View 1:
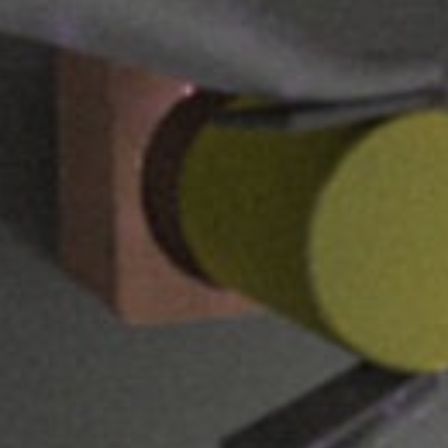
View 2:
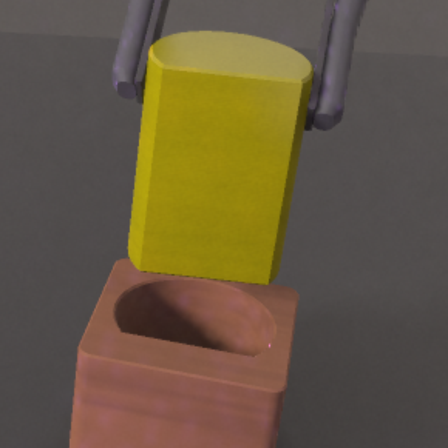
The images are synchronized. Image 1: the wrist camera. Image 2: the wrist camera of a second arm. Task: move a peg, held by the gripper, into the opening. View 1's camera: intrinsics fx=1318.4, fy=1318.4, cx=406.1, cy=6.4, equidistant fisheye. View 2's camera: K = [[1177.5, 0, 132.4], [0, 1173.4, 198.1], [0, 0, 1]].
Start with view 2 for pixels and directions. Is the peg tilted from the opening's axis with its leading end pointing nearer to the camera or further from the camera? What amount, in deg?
0°

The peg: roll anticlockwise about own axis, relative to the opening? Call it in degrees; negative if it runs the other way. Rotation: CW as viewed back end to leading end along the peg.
+8

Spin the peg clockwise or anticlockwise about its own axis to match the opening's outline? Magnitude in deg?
clockwise, 8°

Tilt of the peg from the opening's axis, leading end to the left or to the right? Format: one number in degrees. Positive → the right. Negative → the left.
0

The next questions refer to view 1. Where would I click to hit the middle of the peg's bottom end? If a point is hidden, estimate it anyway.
(280, 194)

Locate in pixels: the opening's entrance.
(243, 182)

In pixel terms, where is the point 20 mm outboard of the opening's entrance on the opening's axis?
(302, 202)

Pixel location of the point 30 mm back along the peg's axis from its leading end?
(389, 229)

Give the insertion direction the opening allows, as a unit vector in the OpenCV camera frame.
[-0.48, 0.00, 0.88]

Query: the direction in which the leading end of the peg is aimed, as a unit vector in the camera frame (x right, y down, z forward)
[-0.48, 0.00, 0.88]

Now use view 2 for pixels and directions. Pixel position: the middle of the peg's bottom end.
(203, 258)

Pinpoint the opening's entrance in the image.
(194, 318)

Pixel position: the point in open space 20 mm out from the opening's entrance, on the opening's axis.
(207, 224)

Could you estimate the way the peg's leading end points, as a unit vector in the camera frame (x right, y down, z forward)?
[-0.10, 0.89, 0.44]

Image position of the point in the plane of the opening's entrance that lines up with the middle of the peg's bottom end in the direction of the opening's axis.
(194, 318)

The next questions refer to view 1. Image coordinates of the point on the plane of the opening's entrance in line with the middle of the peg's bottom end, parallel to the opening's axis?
(243, 182)
